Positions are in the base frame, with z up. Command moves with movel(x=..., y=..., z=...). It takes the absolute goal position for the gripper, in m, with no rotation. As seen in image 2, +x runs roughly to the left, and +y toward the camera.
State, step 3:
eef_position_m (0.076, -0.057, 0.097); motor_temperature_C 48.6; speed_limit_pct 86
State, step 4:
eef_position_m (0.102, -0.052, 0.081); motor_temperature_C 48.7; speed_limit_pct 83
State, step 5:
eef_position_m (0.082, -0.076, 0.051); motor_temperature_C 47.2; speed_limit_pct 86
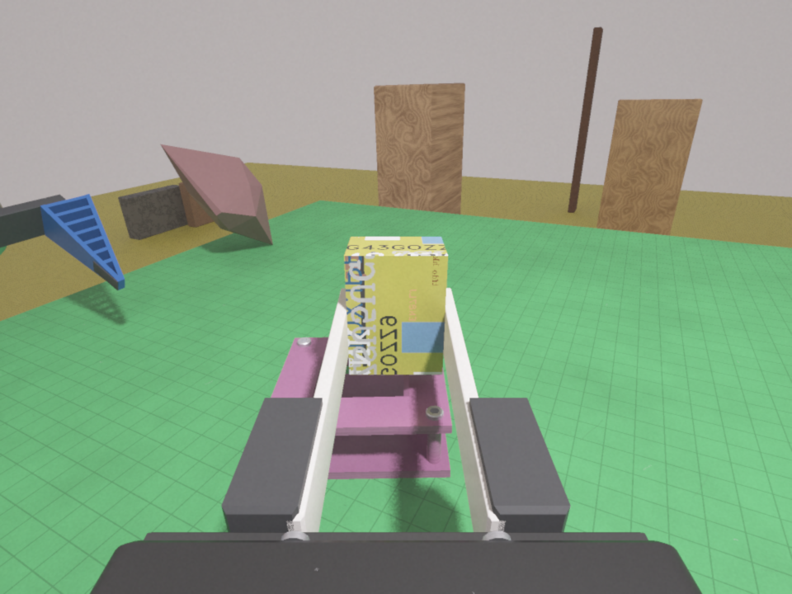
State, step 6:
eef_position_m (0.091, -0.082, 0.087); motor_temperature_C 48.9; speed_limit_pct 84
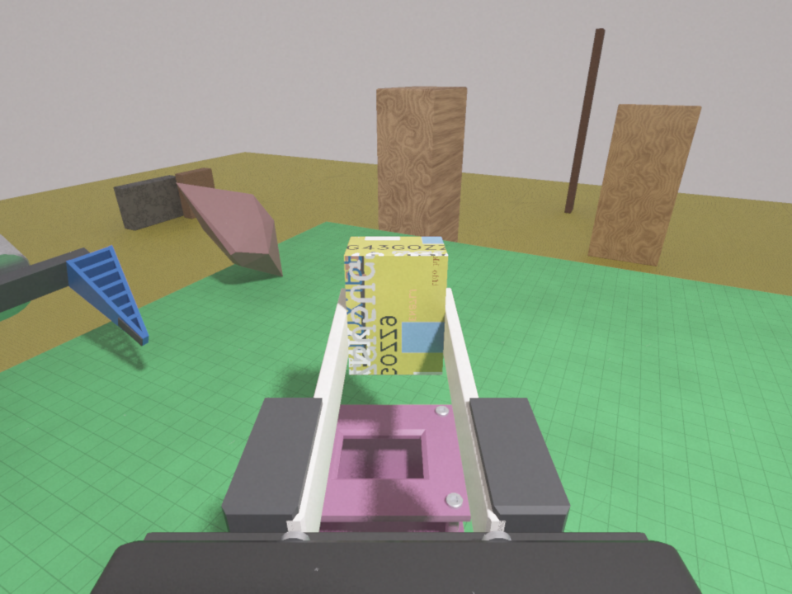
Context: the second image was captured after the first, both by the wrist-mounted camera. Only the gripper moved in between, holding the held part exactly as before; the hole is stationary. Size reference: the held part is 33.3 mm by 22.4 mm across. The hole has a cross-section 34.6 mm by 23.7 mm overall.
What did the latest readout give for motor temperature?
48.9 C
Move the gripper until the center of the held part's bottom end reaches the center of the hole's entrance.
movel(x=0.097, y=-0.079, z=0.042)
